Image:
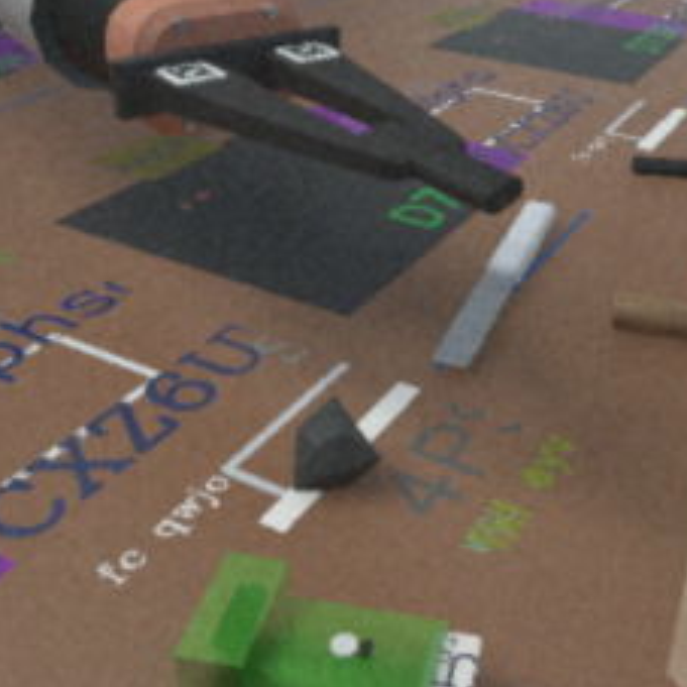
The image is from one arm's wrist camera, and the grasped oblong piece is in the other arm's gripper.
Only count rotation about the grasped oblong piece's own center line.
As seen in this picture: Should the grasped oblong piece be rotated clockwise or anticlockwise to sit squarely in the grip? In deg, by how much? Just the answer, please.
clockwise, 14°
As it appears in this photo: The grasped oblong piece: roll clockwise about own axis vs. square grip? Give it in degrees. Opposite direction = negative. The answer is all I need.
-14
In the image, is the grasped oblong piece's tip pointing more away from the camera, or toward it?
toward
